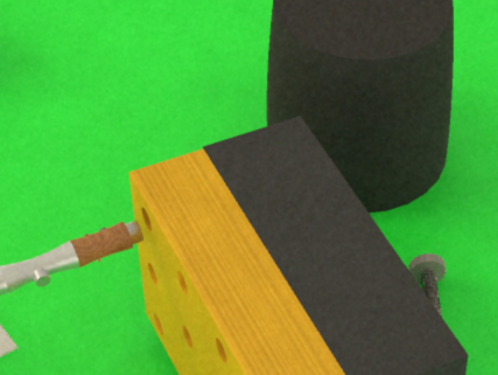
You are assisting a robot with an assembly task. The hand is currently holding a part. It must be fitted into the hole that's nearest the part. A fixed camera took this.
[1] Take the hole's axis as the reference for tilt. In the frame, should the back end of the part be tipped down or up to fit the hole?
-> up

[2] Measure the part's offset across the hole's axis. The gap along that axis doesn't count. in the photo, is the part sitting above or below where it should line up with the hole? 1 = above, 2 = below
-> 2
